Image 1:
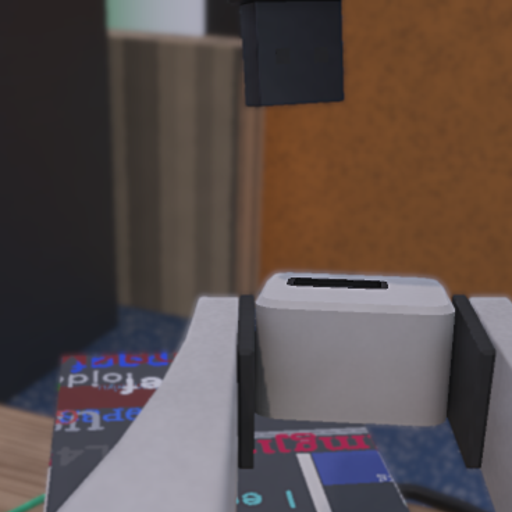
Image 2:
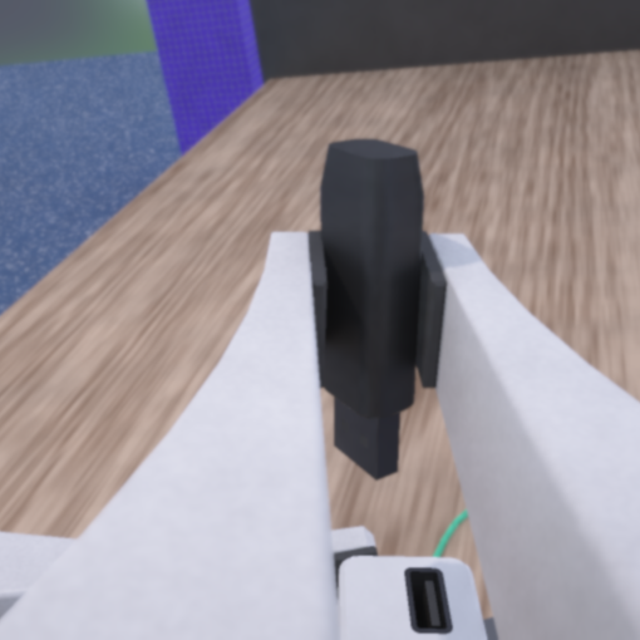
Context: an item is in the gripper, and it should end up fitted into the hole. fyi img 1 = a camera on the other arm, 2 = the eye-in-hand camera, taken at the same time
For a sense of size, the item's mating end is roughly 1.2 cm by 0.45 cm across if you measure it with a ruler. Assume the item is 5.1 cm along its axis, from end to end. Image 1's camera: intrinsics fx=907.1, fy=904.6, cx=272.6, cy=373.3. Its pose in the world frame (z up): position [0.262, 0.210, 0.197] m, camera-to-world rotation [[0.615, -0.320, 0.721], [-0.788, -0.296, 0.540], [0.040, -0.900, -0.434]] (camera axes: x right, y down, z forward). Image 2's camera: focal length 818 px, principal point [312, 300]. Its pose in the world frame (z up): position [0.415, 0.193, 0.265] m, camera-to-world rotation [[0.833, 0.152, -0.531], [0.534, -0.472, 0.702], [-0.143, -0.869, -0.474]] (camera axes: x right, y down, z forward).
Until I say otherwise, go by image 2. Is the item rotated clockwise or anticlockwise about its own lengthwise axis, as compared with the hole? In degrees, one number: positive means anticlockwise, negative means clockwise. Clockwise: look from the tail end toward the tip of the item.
33
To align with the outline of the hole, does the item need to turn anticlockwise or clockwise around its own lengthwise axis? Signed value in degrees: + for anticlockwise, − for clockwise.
-33
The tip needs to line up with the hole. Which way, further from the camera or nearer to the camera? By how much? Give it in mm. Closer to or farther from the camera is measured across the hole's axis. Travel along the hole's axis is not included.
4.3 mm nearer
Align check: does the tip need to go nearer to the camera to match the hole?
Yes
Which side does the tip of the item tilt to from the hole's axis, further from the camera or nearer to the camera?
Nearer
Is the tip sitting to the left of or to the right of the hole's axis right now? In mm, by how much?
12.2 mm left
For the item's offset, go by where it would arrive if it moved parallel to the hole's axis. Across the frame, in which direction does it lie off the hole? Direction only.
left
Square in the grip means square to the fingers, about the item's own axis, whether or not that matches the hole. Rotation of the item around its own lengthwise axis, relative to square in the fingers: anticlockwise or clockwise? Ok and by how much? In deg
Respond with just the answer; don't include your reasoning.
31° anticlockwise
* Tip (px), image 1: [295, 104]
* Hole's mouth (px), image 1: [337, 283]
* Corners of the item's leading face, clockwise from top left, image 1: [244, 107], [327, 102], [345, 102], [260, 107]
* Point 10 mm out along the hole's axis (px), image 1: [340, 213]
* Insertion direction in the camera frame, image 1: [-0.02, 0.96, 0.28]
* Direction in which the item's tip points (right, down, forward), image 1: [0.05, 0.95, 0.30]
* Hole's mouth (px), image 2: [427, 599]
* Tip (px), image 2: [365, 459]
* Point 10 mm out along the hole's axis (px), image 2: [432, 554]
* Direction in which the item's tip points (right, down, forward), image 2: [0.01, 0.92, 0.39]
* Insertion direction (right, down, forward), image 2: [-0.02, 0.89, 0.45]
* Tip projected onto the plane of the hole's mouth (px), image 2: [358, 571]
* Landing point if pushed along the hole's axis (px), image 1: [289, 297]
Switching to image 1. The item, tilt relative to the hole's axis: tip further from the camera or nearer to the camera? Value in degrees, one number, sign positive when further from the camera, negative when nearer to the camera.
1
